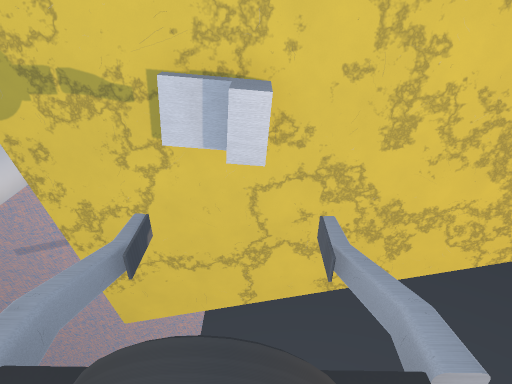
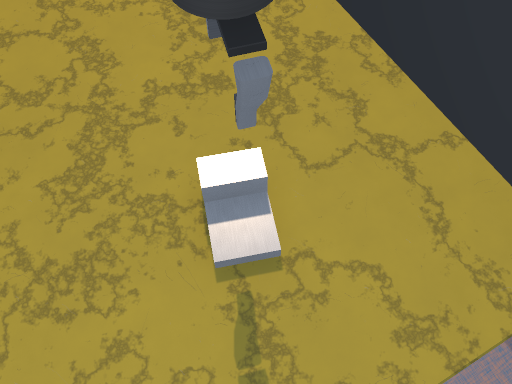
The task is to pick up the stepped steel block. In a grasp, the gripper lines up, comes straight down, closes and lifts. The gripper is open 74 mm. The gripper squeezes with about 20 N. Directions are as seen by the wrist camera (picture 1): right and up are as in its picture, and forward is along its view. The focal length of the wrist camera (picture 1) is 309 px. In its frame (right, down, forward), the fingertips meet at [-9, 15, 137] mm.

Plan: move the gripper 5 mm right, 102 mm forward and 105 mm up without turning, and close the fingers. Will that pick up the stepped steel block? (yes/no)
no

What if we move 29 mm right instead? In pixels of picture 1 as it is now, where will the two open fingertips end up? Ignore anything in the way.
[217, 225] and [384, 227]

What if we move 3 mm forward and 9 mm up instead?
[153, 204] and [317, 206]

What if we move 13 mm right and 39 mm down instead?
[181, 313] and [348, 315]

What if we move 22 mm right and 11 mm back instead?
[196, 227] and [379, 230]
